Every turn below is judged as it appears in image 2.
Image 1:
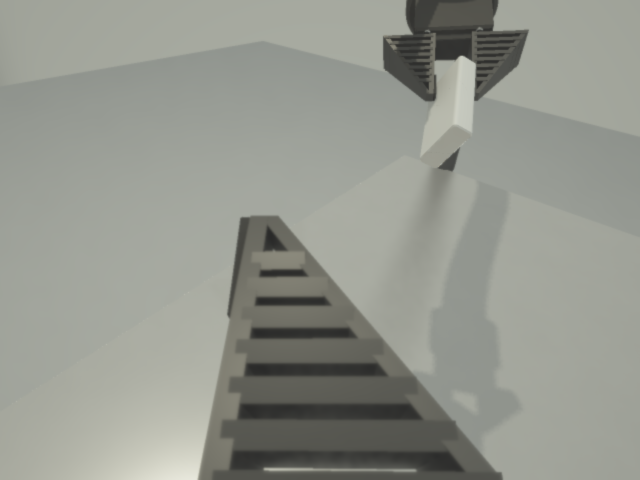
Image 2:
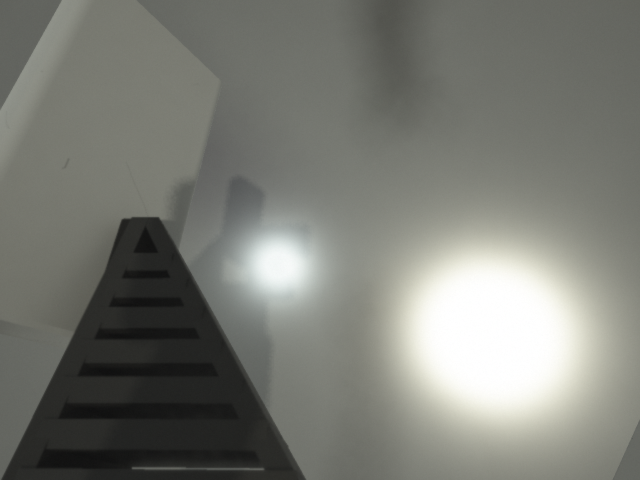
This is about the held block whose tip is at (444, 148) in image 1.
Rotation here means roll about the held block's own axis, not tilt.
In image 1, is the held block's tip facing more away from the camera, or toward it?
Toward
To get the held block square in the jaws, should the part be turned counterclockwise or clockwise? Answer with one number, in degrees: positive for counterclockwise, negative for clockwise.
-31
